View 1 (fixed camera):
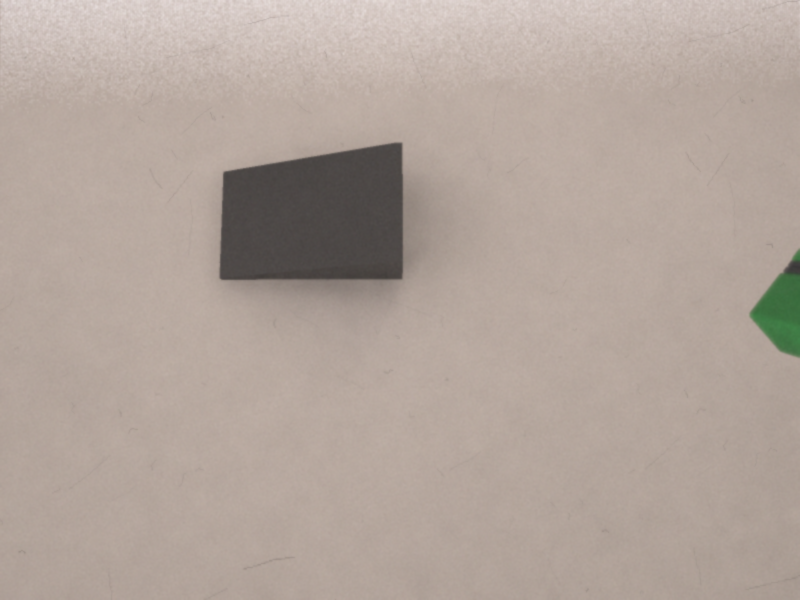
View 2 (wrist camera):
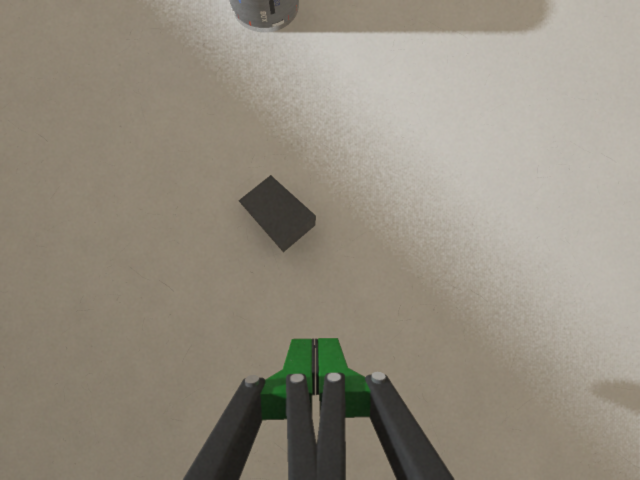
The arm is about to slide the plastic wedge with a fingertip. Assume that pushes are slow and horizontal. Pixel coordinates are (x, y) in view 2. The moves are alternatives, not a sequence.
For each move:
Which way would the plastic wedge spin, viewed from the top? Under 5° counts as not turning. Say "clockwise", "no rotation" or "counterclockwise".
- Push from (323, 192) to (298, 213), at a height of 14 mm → clockwise
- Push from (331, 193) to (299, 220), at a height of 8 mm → clockwise
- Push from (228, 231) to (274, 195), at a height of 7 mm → clockwise
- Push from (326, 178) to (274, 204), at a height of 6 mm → counterclockwise
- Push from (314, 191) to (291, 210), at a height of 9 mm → no rotation
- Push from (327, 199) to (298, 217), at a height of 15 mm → clockwise
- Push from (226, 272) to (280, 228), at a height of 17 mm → counterclockwise
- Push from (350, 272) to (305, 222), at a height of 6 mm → counterclockwise
